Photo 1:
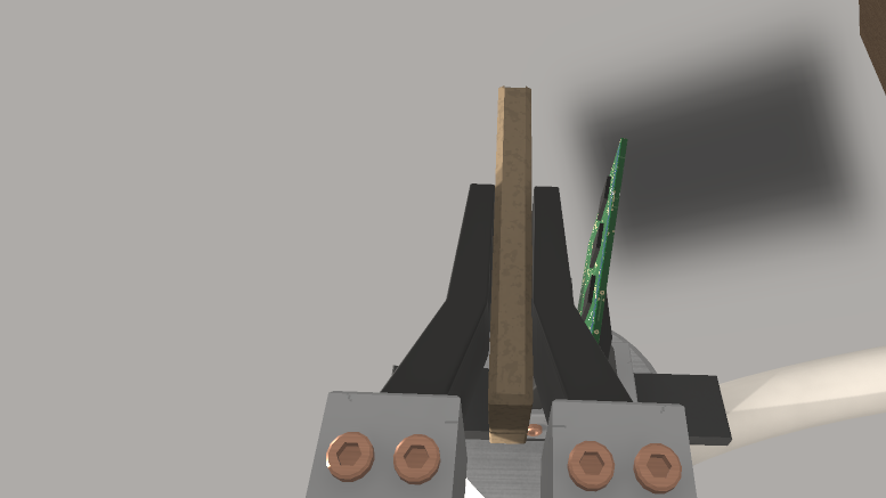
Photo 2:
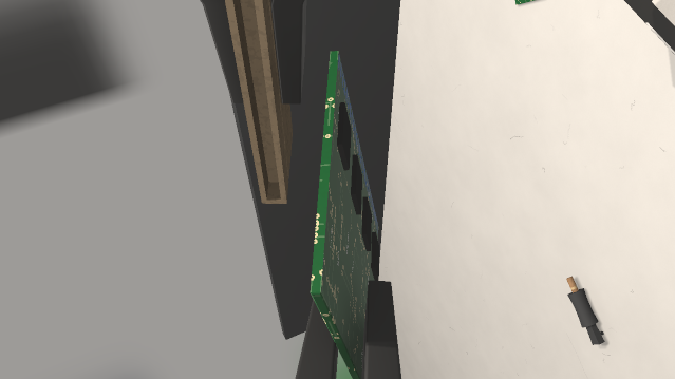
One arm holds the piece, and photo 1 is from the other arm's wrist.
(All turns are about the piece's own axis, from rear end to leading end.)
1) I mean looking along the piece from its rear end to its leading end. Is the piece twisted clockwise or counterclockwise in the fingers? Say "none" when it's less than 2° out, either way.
Counterclockwise

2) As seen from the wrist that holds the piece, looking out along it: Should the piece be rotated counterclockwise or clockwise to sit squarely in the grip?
Clockwise

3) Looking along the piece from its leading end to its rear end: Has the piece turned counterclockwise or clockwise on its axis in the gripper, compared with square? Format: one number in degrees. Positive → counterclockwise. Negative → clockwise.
-11

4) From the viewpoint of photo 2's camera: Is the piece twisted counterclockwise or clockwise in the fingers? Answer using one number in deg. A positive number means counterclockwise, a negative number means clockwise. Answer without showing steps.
11
